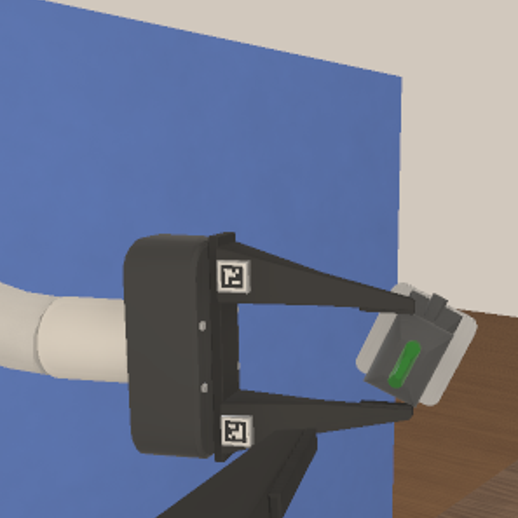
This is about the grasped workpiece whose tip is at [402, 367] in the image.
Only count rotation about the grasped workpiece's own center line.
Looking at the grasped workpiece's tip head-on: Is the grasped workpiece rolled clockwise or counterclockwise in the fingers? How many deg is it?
Clockwise, 25°

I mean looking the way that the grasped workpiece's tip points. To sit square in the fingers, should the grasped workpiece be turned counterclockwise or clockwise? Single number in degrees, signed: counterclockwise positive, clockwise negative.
-25

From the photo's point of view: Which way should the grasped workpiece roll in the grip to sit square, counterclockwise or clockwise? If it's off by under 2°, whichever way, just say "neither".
Counterclockwise
